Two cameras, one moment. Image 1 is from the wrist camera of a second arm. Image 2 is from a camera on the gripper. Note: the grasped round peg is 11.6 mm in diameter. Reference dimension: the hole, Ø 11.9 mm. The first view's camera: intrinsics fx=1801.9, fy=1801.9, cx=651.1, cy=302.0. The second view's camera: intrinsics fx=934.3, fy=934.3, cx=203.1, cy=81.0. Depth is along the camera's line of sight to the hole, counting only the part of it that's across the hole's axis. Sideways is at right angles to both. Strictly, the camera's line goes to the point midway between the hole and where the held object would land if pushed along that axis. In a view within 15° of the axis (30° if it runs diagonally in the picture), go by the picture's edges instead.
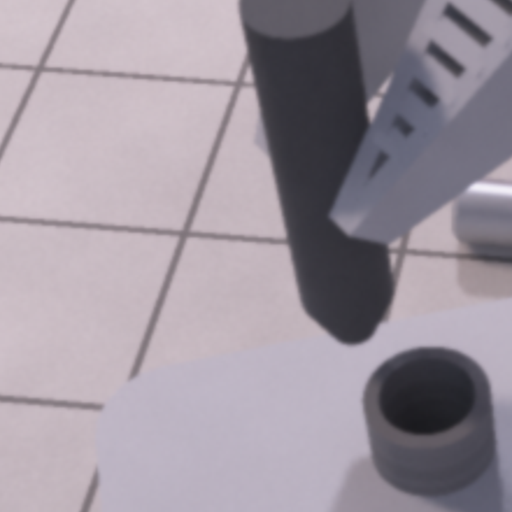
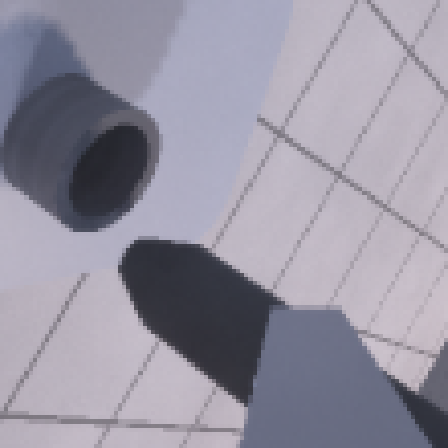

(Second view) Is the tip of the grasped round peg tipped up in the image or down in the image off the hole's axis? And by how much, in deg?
0°
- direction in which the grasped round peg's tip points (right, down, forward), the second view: [-0.72, -0.39, 0.58]
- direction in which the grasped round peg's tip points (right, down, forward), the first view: [-0.01, 0.65, 0.76]
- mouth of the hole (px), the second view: x=110, y=171
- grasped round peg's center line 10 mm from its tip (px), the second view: x=194, y=301
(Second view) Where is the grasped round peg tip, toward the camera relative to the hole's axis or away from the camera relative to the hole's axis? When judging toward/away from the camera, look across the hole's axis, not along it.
away
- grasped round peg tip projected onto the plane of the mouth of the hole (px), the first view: x=355, y=338
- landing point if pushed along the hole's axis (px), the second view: x=124, y=250
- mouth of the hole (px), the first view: x=427, y=396
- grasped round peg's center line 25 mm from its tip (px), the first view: x=328, y=188
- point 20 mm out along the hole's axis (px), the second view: x=239, y=258
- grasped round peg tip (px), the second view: x=136, y=258
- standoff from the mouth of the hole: 0.2 cm
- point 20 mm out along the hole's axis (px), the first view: x=412, y=289
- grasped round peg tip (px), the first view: x=353, y=327
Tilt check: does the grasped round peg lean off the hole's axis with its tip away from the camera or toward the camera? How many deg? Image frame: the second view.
0°
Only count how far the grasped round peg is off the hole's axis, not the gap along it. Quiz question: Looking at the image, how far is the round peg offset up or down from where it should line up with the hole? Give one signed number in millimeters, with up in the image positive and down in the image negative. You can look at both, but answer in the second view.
-7 mm
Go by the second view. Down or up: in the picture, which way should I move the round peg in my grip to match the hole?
up
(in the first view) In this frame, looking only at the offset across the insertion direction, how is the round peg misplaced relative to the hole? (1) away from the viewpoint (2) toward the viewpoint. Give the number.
1
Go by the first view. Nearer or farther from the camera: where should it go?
nearer
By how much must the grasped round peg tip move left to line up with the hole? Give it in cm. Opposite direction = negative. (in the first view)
-0.8
